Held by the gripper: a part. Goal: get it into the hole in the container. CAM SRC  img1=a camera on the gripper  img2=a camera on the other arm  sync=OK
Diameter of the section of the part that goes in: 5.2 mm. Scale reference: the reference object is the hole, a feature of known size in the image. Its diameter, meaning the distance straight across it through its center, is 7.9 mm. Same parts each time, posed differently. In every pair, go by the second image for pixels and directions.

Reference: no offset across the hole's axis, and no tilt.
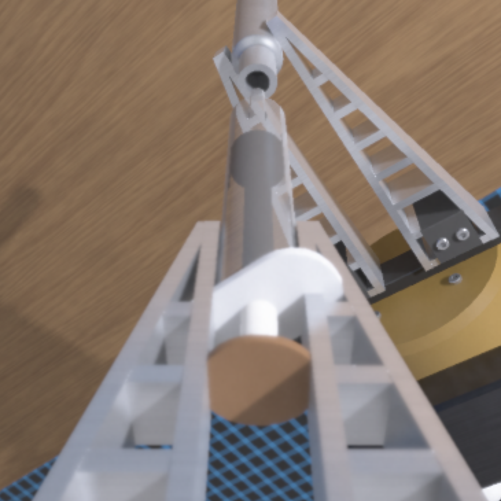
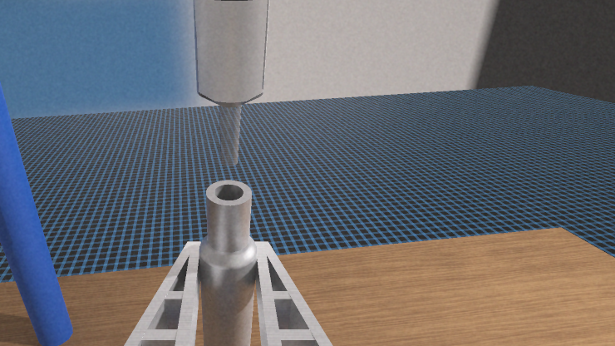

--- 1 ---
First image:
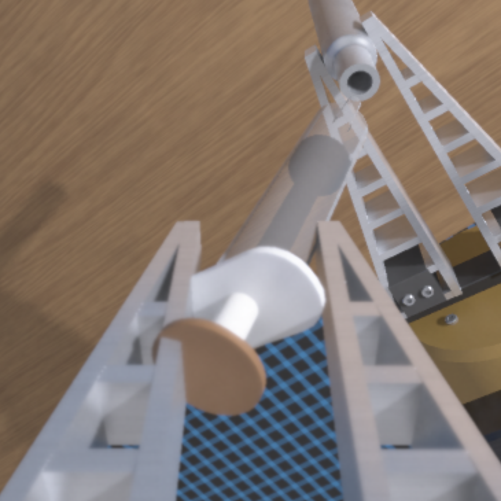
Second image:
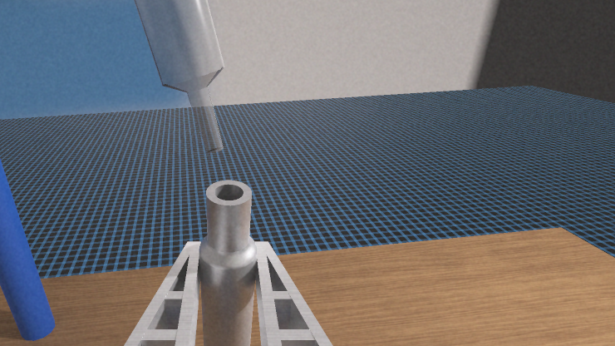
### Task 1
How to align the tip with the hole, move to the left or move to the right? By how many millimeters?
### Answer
4 mm right

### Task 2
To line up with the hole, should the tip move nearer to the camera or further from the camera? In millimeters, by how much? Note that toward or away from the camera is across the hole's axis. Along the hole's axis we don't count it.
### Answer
1 mm nearer

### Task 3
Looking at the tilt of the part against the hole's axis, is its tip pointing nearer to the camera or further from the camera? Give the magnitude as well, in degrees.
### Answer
12° nearer
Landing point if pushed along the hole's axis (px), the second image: (215, 190)

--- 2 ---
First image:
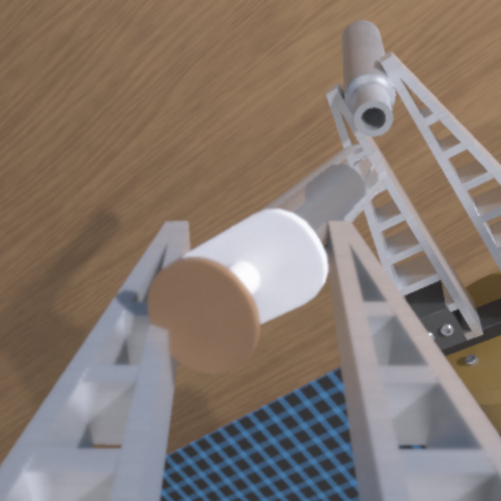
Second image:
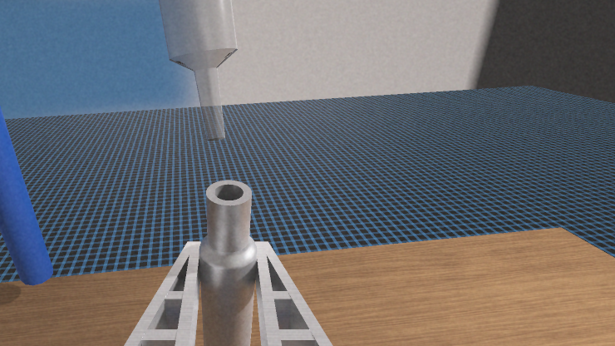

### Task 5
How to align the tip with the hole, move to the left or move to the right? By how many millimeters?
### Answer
3 mm right

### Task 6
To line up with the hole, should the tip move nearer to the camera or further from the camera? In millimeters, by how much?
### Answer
4 mm further

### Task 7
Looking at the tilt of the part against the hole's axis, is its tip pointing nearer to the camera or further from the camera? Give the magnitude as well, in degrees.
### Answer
19° nearer
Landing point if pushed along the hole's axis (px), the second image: (216, 201)

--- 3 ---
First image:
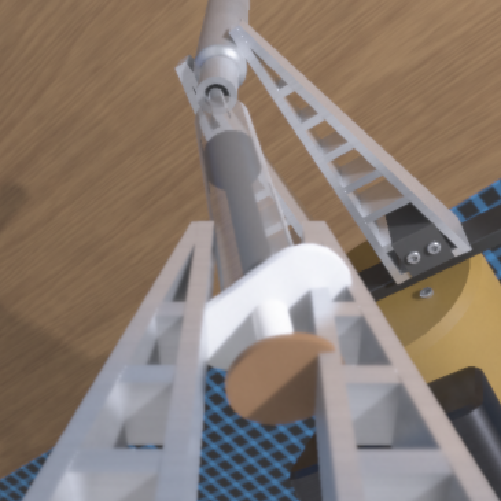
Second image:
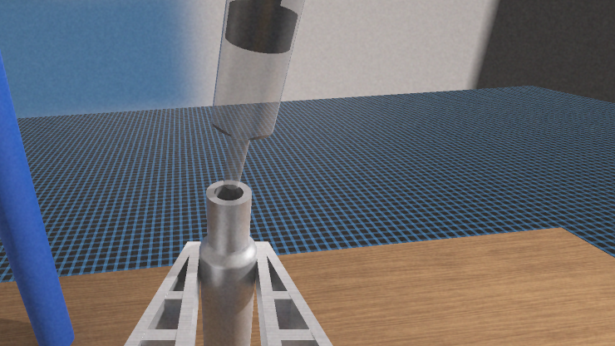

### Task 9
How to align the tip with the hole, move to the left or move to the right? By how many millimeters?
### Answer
1 mm left

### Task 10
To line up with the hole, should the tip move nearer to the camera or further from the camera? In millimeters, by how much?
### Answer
1 mm nearer

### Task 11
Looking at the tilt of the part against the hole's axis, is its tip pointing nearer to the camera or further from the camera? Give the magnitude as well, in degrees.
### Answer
4° further
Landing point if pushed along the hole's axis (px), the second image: (230, 190)
